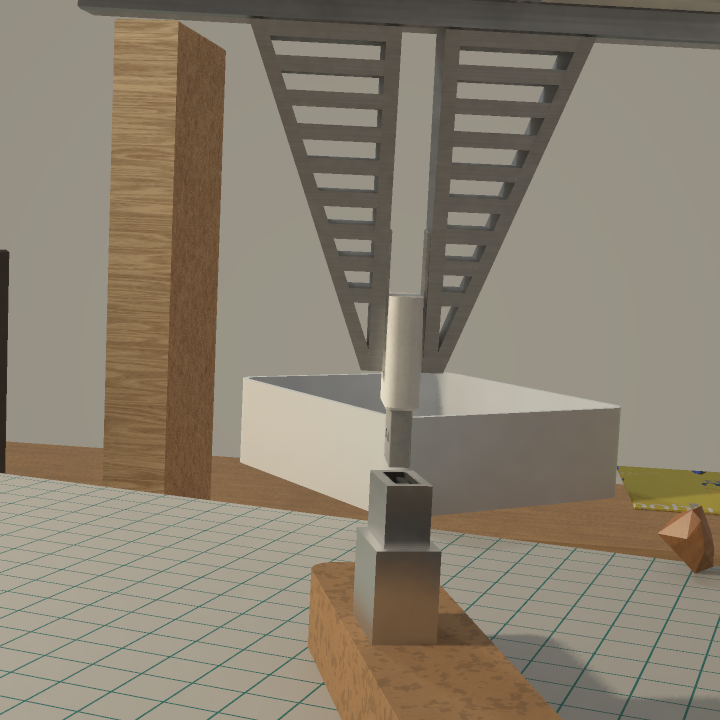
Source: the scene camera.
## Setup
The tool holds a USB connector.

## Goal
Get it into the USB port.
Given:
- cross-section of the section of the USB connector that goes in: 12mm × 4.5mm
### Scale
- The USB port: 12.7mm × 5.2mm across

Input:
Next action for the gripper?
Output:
Twist the USB connector 8° counterclockwise, as seen from its rear end. Shift the USB connector 1.0 mm right and 1.2 mm away from the camera. Then guide it straight in.
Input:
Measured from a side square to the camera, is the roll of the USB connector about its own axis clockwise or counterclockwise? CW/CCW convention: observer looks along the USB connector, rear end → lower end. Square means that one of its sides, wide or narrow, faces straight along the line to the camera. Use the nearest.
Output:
Counterclockwise
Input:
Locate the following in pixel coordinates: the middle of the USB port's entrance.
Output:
[400, 477]
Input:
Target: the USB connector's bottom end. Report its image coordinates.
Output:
[396, 462]
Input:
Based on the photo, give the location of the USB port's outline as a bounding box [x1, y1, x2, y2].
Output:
[382, 472, 419, 484]
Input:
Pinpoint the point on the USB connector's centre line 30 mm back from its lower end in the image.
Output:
[402, 318]
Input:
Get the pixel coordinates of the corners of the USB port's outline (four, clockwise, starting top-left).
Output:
[382, 472], [405, 472], [419, 484], [395, 483]
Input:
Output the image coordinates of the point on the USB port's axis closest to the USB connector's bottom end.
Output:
[401, 461]
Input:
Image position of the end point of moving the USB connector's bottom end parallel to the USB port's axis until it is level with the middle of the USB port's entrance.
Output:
[396, 478]
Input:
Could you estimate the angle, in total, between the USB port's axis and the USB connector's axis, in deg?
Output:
1°
